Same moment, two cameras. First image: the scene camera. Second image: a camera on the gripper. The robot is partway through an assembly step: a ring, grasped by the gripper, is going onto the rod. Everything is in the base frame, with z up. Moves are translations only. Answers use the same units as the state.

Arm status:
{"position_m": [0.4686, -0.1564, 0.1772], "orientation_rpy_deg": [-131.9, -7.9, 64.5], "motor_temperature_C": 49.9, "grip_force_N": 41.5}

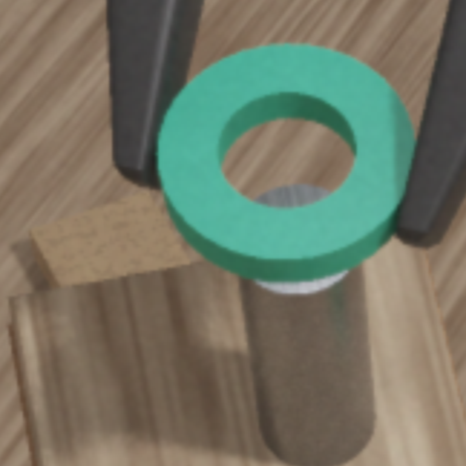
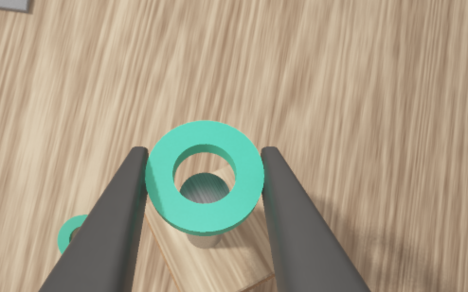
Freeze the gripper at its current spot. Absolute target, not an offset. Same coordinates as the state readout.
[0.4686, -0.1564, 0.1772]
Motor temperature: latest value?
49.9 C
